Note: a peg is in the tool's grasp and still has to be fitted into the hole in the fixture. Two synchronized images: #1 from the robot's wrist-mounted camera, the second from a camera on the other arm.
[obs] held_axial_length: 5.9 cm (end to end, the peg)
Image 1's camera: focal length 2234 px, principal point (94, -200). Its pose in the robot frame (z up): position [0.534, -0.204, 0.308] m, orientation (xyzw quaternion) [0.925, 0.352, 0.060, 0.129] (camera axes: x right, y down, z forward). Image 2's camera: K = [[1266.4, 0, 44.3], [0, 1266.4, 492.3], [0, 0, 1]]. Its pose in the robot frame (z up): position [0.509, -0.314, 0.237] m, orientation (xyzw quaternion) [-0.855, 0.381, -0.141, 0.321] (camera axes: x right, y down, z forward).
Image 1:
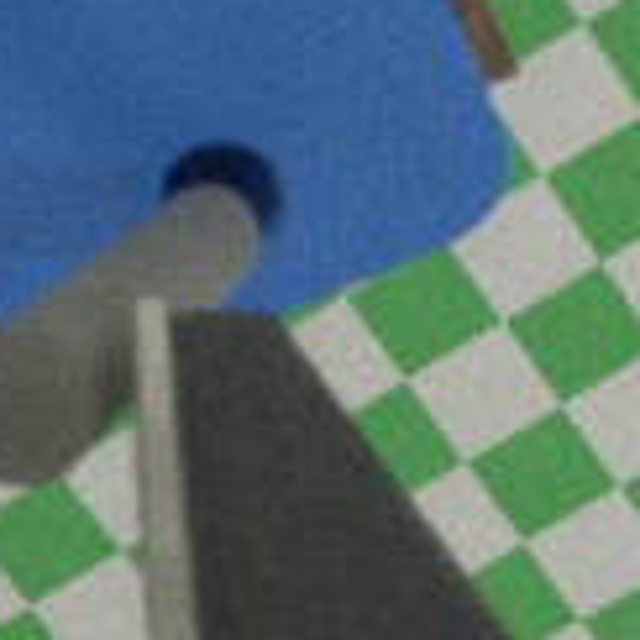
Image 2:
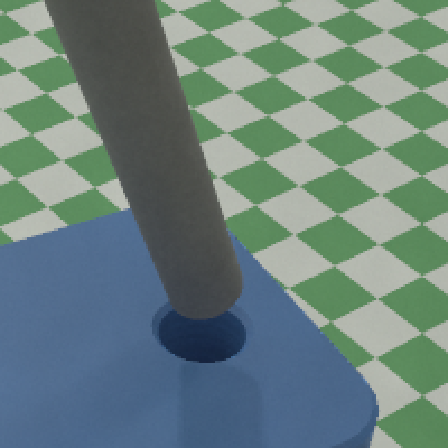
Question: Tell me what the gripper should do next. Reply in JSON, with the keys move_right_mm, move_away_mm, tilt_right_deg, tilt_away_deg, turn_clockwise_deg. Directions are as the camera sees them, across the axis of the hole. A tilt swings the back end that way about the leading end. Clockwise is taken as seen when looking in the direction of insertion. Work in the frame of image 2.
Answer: {"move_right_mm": 0.2, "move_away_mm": 1.4, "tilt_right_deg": 16, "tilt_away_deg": 17, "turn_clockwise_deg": 0}
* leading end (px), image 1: (207, 237)
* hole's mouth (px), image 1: (218, 202)
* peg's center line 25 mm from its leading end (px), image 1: (146, 293)
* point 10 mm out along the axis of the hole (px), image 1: (228, 261)
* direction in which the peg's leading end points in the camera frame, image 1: [0.21, 0.04, 0.98]
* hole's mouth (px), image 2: (202, 327)
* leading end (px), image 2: (205, 286)
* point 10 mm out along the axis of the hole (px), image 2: (211, 255)
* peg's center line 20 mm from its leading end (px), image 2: (159, 163)
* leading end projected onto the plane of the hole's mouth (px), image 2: (199, 336)
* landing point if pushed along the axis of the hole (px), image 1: (201, 197)
